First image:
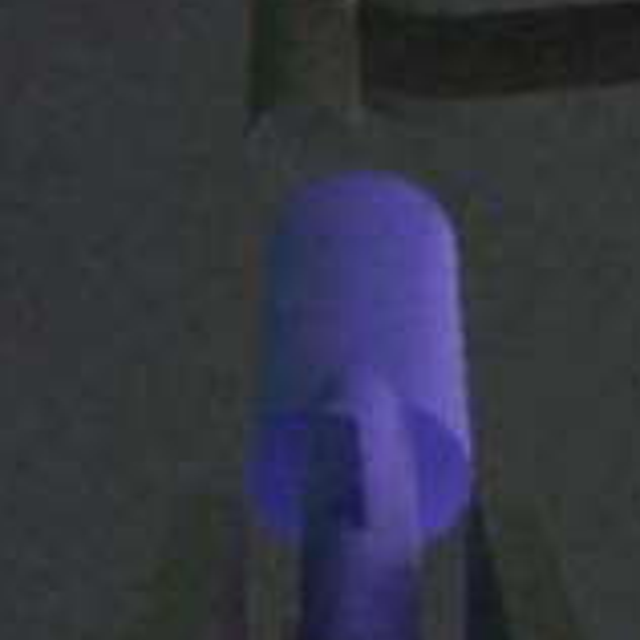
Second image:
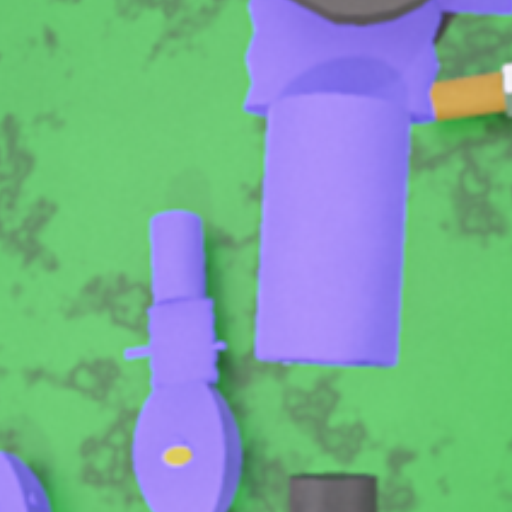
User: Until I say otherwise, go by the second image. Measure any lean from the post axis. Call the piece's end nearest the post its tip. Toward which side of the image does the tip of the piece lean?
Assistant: Left
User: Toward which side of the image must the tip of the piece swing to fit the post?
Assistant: Right
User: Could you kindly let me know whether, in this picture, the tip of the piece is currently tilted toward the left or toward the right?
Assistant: The tip is tilted toward the left.
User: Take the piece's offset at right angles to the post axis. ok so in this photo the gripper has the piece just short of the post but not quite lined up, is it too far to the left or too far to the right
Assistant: too far to the left
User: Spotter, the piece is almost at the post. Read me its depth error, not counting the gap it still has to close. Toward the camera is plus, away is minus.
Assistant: +4 mm
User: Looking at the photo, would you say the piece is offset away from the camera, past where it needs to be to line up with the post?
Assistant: No
